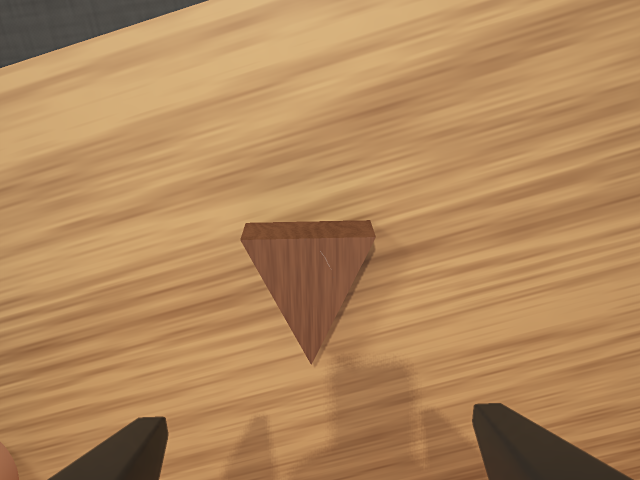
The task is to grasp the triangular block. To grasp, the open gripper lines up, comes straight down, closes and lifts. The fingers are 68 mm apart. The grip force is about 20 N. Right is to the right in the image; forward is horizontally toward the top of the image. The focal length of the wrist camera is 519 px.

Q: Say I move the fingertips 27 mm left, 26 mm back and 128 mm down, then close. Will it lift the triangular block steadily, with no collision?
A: No
